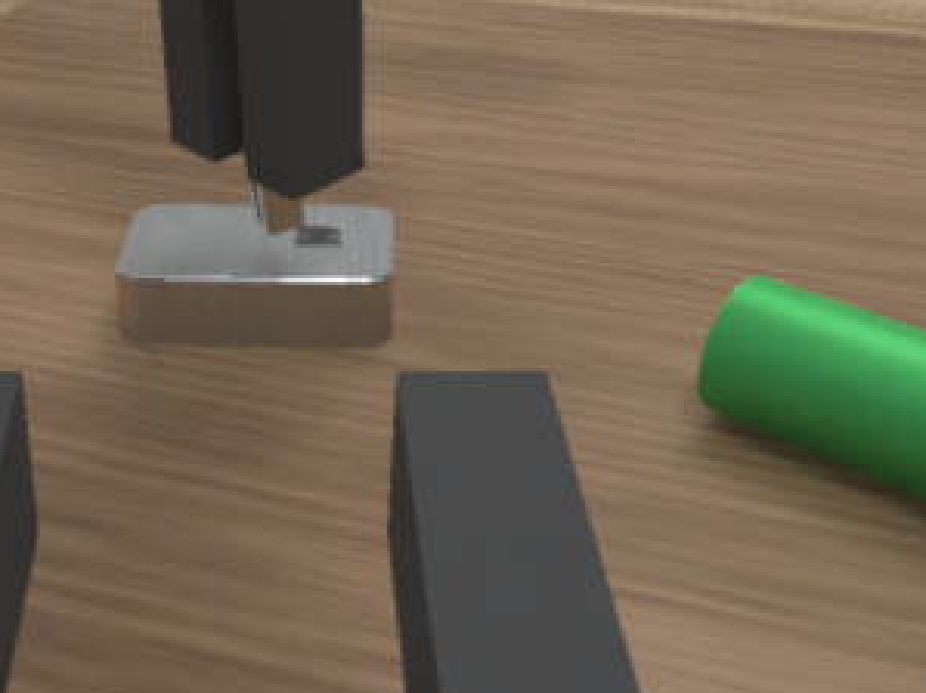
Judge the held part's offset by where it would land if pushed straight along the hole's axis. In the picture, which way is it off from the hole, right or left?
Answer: left

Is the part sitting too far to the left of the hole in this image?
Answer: Yes

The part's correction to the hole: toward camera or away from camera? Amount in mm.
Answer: Away from camera, 9 mm.

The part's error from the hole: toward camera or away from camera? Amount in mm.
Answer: Toward camera, 9 mm.

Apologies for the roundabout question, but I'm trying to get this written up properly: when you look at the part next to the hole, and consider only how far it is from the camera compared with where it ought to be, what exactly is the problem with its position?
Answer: It's too close to the camera
